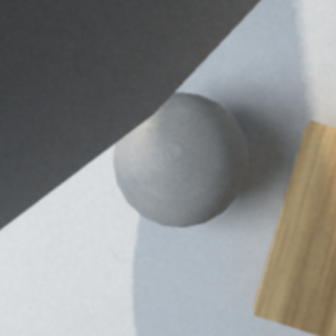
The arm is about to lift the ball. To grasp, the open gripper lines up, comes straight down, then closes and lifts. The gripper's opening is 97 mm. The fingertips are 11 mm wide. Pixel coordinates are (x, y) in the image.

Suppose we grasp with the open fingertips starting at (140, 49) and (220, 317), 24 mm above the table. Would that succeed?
Yes.
